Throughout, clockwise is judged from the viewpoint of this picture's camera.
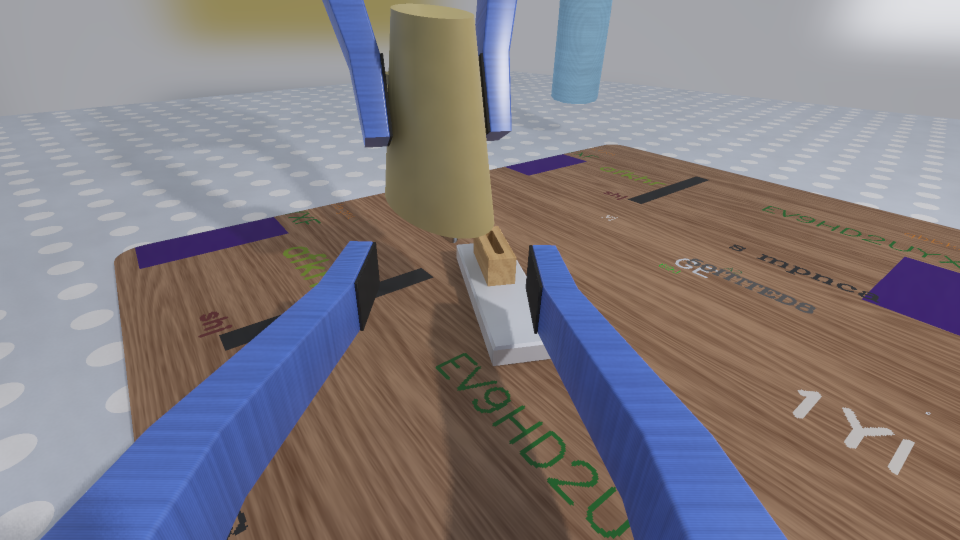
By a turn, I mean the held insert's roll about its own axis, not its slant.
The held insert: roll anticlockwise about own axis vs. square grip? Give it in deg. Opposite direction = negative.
+24
